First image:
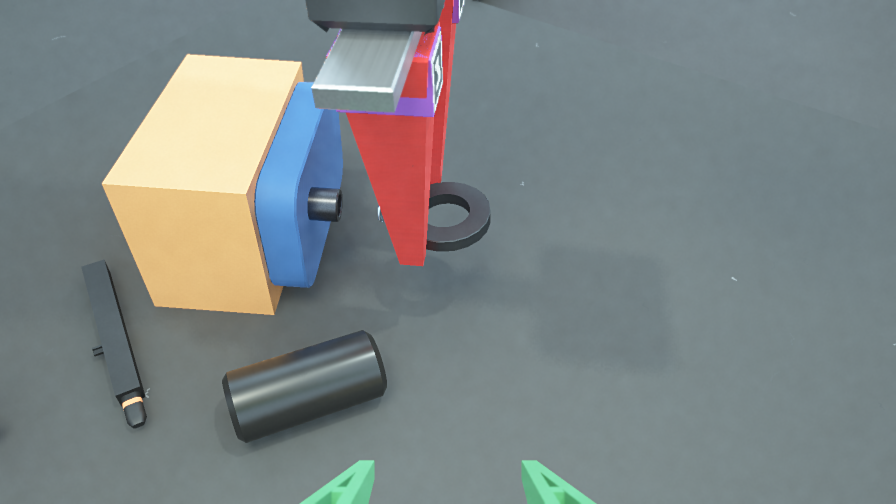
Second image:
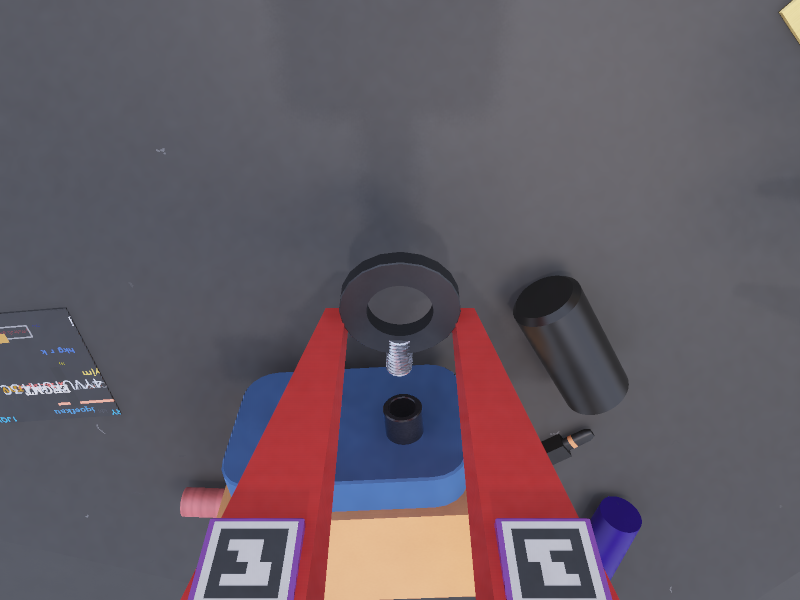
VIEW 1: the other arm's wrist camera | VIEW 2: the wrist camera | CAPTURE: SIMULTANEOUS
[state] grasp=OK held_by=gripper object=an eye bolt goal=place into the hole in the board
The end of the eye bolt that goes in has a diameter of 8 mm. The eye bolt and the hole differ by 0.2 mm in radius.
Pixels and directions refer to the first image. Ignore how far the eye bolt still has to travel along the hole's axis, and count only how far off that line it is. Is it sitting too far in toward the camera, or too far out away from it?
Too far out away from it
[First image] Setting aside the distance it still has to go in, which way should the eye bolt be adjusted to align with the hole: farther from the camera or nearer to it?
Nearer
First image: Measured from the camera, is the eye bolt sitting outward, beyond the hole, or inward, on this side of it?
Outward
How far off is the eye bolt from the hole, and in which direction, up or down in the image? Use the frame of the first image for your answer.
1.2 mm down
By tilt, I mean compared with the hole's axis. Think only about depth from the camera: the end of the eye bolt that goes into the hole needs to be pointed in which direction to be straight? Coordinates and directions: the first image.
Toward the camera
